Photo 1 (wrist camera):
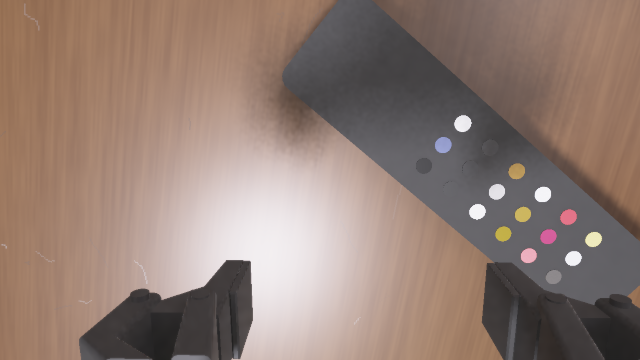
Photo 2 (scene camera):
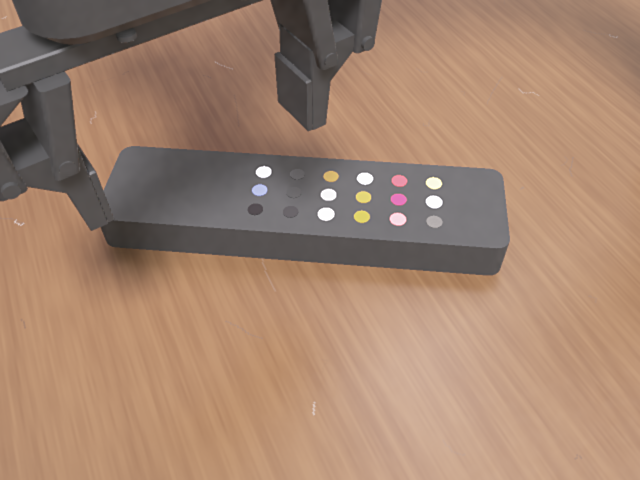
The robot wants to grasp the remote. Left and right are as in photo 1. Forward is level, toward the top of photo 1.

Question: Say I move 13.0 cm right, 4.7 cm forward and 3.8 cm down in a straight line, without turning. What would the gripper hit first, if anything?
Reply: Nothing
